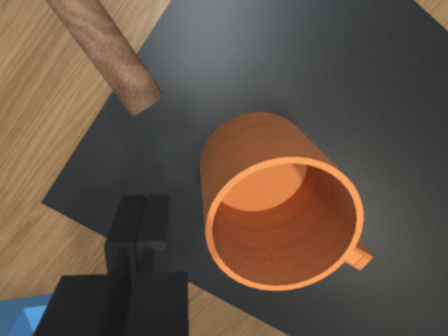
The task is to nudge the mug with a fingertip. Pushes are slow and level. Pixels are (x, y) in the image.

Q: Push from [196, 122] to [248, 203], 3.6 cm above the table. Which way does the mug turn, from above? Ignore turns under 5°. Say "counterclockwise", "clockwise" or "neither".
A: counterclockwise

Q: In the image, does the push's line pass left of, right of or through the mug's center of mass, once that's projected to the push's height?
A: Left of it

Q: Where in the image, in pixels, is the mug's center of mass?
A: [271, 189]

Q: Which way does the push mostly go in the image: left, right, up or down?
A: down
